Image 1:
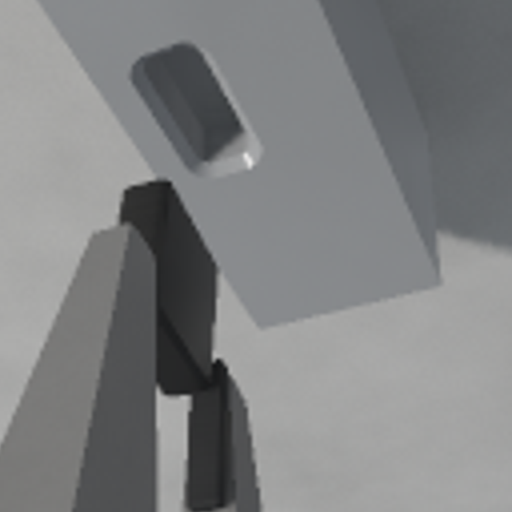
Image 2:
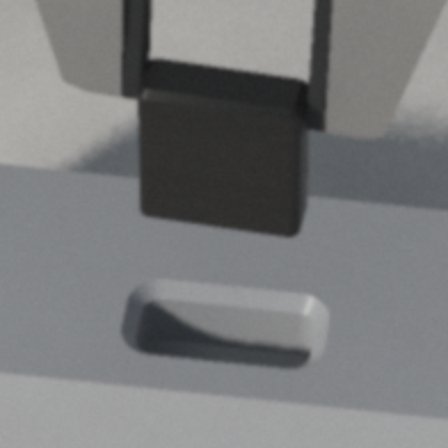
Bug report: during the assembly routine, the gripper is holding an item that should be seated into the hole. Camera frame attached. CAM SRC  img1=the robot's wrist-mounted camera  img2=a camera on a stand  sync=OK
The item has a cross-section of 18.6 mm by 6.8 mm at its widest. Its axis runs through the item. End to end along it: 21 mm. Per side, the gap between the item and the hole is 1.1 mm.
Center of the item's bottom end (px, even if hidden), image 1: [173, 228]
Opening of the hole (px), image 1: [198, 115]
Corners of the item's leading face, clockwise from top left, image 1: [128, 187], [165, 178], [214, 266], [180, 274]
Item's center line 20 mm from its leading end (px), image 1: [159, 350]
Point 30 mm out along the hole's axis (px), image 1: [183, 275]
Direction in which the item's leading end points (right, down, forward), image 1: [0.07, -0.80, 0.60]
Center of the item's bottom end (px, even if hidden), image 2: [224, 211]
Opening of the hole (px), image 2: [225, 324]
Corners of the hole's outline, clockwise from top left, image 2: [144, 287], [317, 305], [308, 360], [132, 342]
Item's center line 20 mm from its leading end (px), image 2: [223, 88]
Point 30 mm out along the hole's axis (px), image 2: [228, 147]
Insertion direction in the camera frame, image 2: [-0.10, 0.73, 0.68]
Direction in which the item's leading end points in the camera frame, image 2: [-0.08, 0.73, 0.68]
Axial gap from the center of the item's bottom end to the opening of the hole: 21 mm
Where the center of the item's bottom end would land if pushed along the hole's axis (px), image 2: [222, 336]
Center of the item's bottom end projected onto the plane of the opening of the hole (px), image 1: [185, 118]
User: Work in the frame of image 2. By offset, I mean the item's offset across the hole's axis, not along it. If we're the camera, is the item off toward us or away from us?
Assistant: toward us
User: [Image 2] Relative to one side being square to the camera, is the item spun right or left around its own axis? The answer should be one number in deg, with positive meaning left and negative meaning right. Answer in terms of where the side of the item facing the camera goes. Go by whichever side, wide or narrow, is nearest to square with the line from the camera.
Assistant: 12
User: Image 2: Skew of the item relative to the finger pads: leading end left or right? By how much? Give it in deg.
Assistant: Right, 2 degrees
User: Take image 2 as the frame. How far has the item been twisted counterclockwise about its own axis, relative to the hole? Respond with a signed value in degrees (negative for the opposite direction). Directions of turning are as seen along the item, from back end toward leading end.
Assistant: -4
